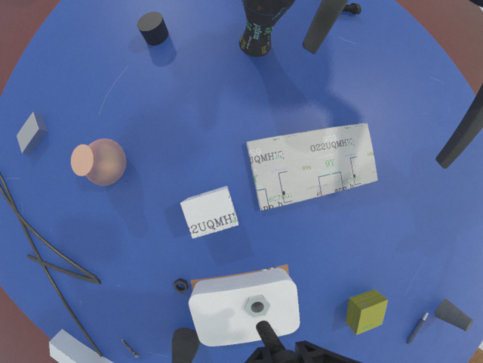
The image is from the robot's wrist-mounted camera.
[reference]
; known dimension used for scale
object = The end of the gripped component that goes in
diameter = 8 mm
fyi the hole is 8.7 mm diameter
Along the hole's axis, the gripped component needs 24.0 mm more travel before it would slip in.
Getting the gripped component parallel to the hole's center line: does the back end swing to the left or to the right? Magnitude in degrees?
Left, 9°

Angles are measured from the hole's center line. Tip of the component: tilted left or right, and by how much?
Left by 9°

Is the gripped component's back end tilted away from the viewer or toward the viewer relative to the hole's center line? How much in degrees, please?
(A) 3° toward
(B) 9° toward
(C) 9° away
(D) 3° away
D

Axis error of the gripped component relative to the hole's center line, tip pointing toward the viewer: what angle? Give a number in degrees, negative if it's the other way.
3

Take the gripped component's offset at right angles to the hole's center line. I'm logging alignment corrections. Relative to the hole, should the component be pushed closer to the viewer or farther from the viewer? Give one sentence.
It should be pushed farther from the viewer.
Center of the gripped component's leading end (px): (262, 325)
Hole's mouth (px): (257, 307)
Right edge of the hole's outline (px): (264, 305)
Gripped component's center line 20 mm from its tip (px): (274, 347)
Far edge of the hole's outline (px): (258, 312)
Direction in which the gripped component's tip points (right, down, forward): [-0.22, 0.04, 0.98]
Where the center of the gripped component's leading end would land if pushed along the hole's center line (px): (257, 305)
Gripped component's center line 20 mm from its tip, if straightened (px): (268, 347)
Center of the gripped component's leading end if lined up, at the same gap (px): (262, 327)
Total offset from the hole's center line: 1 mm
